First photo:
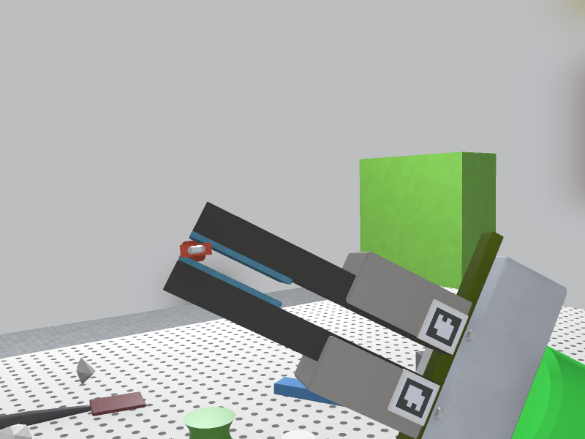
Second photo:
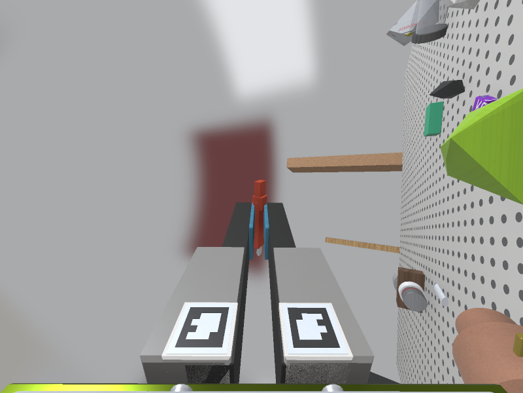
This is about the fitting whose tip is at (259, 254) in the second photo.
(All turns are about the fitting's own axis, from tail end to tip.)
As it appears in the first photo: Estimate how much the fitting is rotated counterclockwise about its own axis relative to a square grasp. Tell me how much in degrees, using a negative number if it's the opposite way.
32
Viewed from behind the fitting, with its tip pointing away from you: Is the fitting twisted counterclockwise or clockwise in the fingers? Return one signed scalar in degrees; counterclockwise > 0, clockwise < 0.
-32
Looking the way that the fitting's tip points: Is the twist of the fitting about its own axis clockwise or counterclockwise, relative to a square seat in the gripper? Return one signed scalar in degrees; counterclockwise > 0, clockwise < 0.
-32
